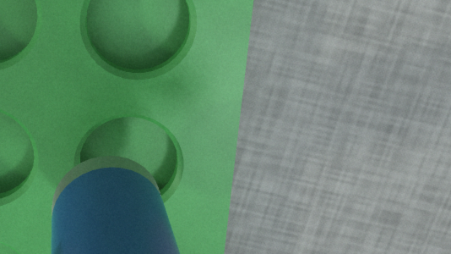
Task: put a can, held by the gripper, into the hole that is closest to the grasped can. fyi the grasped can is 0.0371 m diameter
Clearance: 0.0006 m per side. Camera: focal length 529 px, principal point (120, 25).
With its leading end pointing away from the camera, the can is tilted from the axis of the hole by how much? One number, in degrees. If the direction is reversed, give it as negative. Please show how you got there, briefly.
If it were straight, the can would be seen about 31° from end-on
It's seen about 34° from end-on
Its rear end leans 34 - 31 = 3° further from the camera, so its leading end points nearer to the camera
Final answer: -3

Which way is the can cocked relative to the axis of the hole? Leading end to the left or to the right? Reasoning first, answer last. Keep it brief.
Leading end at (106, 201)
20 mm back along its center line: (111, 238)
If it were straight, that would be at (104, 236)
The difference has a component of 7.2 px to the right
At about 3.24 px/mm, that's 7.2 / 3.24 = 2.2 mm
Its rear end leans asin(2.2 / 20) = 6° that way, so its leading end points to the left
Final answer: Left

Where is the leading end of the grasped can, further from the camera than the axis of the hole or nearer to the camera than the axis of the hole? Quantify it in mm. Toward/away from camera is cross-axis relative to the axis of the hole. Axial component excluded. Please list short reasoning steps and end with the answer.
Leading end at (106, 201), hole at (128, 165)
Gap along the axis ≈ 21.3 mm
Pushed straight in, it lands at (107, 170)
Its miss has a component of 5.3 px further from the camera
Scale that way ≈ 2.38 px/mm
Offset = 5.3 / 2.38 = 2.2 mm
Final answer: 2.2 mm further

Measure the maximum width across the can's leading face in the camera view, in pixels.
96

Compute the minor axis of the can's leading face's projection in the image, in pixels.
83

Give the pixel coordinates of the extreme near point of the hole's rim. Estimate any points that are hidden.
(129, 119)

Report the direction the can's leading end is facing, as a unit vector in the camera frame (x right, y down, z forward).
[-0.11, -0.26, 0.96]
